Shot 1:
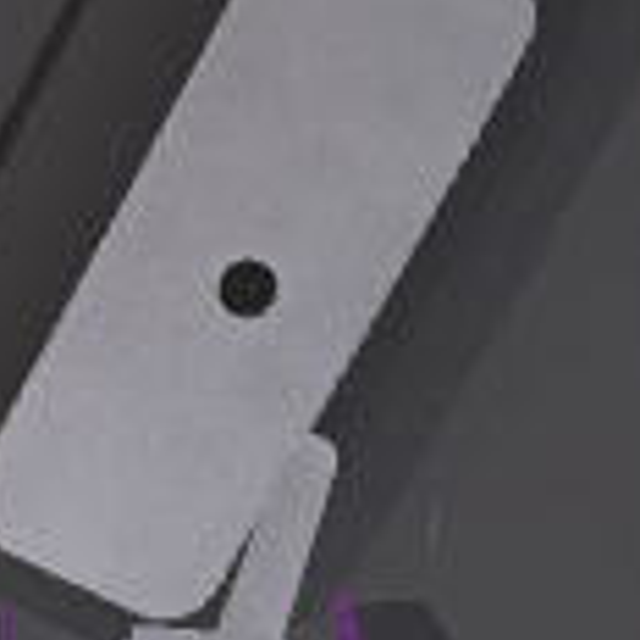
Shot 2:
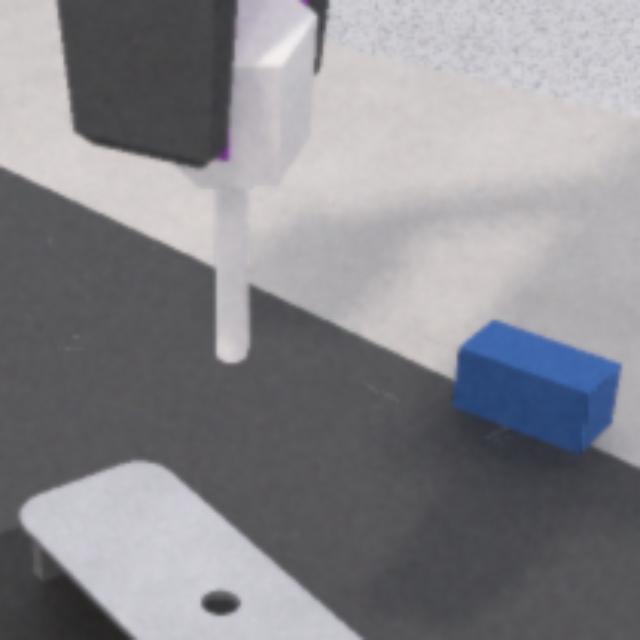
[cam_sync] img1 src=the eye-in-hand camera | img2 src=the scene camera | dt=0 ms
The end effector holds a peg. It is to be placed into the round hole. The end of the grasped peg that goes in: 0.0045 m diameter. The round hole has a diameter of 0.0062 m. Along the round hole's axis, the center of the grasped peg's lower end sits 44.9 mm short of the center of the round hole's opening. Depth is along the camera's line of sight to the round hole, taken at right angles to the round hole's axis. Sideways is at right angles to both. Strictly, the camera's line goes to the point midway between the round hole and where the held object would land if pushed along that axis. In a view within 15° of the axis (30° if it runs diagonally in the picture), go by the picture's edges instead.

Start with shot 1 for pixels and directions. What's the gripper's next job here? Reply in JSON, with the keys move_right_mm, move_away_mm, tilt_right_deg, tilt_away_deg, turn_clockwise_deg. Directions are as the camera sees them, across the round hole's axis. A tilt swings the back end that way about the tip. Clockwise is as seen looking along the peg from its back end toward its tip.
{"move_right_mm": -0.4, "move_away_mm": -0.7, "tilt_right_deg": 18, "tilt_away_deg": -1, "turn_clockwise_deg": 0}

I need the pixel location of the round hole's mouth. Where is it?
(248, 289)

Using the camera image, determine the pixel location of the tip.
(310, 455)

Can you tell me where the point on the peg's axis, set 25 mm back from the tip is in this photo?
(254, 620)

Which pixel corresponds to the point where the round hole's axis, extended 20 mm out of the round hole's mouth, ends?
(269, 352)

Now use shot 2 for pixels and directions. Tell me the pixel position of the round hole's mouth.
(220, 602)

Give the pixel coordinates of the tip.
(231, 352)

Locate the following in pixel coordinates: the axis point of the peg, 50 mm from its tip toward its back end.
(233, 73)

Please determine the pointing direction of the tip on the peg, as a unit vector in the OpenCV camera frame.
[0.00, 0.60, 0.80]

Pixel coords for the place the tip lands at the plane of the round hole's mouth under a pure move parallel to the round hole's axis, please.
(225, 601)

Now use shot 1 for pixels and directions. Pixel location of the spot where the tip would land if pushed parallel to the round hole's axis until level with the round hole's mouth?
(254, 294)
